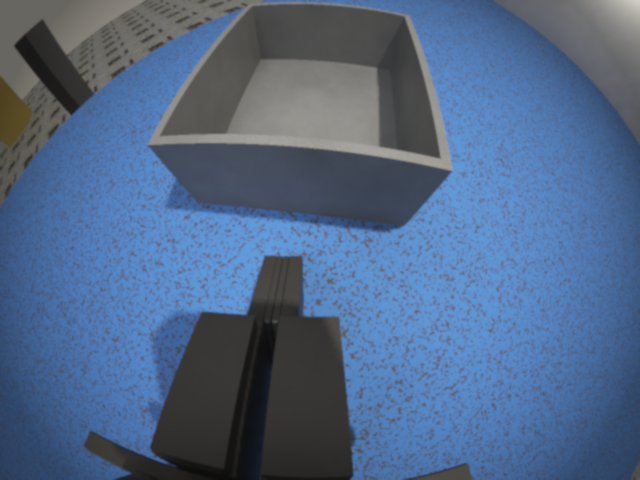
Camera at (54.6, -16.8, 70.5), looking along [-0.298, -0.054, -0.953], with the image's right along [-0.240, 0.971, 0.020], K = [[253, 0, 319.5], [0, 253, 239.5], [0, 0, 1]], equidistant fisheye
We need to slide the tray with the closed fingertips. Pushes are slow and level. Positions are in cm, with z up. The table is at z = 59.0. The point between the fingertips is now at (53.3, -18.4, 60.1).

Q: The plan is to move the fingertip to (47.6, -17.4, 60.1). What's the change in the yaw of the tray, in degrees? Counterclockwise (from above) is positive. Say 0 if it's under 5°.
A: 9

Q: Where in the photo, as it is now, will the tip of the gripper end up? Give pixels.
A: (337, 169)

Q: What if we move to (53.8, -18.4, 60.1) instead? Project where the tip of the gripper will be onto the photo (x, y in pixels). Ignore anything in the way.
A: (281, 291)

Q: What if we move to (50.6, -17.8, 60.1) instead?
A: (315, 221)
